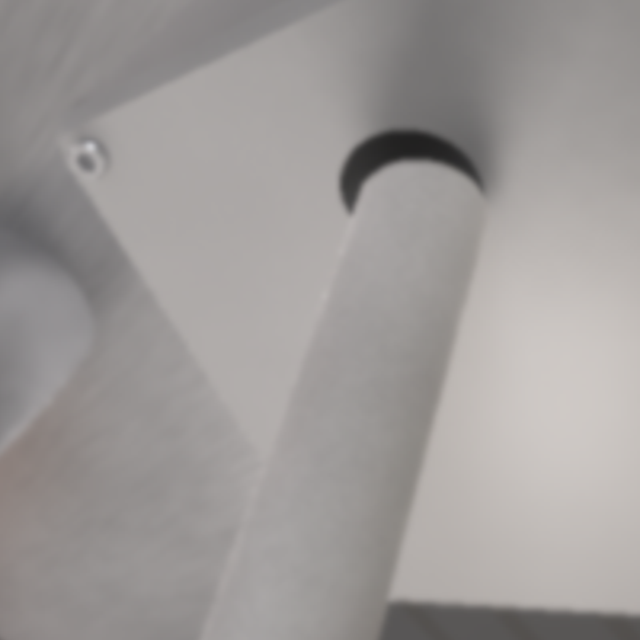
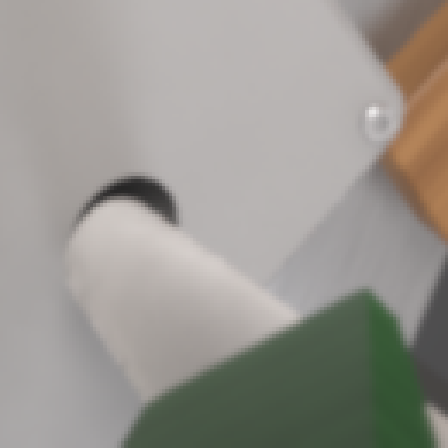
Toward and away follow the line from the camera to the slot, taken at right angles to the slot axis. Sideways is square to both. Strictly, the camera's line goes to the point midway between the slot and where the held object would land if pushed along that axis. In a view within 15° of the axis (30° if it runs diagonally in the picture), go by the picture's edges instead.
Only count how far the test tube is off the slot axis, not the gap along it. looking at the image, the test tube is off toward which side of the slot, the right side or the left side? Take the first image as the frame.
the right side
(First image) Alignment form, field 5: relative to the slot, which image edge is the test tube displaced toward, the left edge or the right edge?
Right edge
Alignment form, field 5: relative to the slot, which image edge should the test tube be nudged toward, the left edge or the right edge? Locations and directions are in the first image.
Left edge
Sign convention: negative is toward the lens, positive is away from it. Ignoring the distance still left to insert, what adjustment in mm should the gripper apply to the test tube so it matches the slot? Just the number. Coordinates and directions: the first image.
1.0
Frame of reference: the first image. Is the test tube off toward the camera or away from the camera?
toward the camera
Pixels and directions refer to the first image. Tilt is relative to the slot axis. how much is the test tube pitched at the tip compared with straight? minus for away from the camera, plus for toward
+17°
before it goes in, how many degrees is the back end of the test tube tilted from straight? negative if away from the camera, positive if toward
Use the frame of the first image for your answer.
-17°
